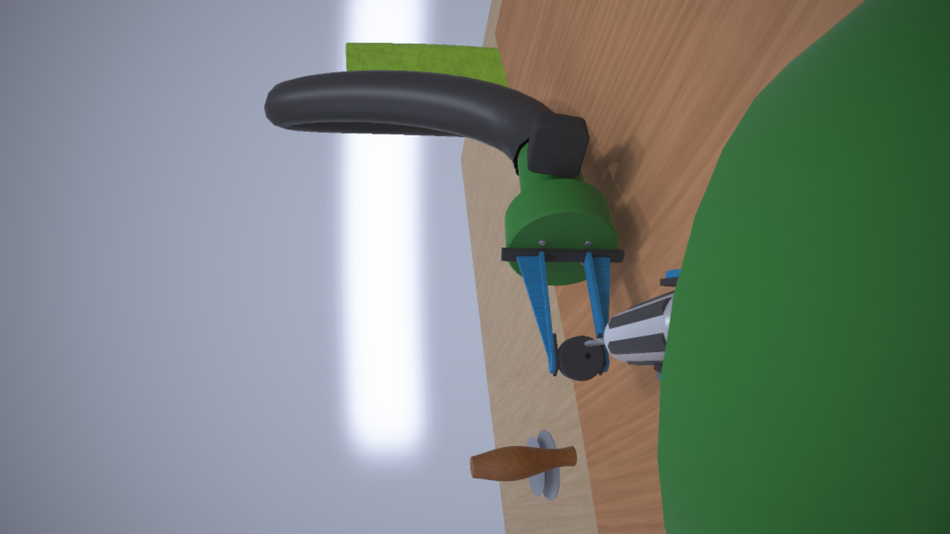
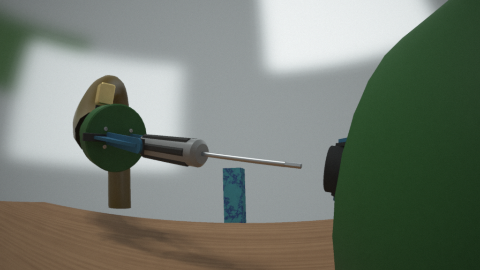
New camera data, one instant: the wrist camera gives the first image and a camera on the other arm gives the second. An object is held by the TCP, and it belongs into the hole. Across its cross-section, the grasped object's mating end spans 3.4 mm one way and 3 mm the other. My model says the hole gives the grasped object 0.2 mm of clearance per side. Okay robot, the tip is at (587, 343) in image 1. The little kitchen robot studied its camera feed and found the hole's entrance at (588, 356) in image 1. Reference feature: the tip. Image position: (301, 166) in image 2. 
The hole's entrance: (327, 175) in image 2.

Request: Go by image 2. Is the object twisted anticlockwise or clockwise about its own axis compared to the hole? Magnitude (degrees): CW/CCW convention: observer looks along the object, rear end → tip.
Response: Hard to tell from this view: probably between 11° anticlockwise and 52° anticlockwise. A closer look or another angle would help.
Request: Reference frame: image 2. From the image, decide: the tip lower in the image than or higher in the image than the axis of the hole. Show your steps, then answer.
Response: Tip at (301, 166), hole at (327, 175)
Gap along the axis ≈ 14.5 mm
Pushed straight in, it lands at (325, 169)
Its miss has a component of 5.9 px toward the top of the picture
Scale that way ≈ 1.76 px/mm
Offset = 5.9 / 1.76 = 3.4 mm
Answer: higher
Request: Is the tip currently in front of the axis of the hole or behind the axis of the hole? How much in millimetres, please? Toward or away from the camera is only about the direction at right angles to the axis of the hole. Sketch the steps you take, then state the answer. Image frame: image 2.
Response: Image 2: tip at (301, 166), hole at (327, 175)
Image 1: tip at (587, 343), hole at (588, 356)
Let g be the gap along the axis, d the offset away from image 2's camera, and s the offset downward in image 2
s ≈ -3.3 mm
In image 2 it looks 15.6 mm out along the axis: 0.98 g - 0.18 d = 15.6
In image 1 it looks -7.0 mm across the axis (down is positive): 1.0 d - 0.06 s = -7.0
Solving: g = 14.6 mm, d = -7.2 mm
Answer: 7.2 mm in front
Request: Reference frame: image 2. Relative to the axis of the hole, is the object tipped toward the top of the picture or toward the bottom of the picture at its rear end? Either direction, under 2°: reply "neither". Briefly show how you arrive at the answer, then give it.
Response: Tip at (301, 166)
50 mm back along its center line: (229, 157)
If it were straight, that would be at (229, 156)
The difference has a component of 1.2 px toward the bottom of the picture
At about 1.49 px/mm, that's 1.2 / 1.49 = 0.8 mm
Its rear end leans asin(0.8 / 50) = 1° that way, so its tip points toward the top of the picture
Answer: neither
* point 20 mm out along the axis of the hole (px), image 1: (595, 355)
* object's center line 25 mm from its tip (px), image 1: (597, 342)
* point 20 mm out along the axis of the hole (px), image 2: (295, 171)
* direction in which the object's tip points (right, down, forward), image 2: [0.85, 0.06, -0.53]
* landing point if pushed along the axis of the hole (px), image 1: (582, 344)
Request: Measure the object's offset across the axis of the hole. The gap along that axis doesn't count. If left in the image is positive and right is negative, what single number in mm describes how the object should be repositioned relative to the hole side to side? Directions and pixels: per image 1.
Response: -3.7 mm
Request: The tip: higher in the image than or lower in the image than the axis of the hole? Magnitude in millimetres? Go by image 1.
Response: 7.0 mm higher
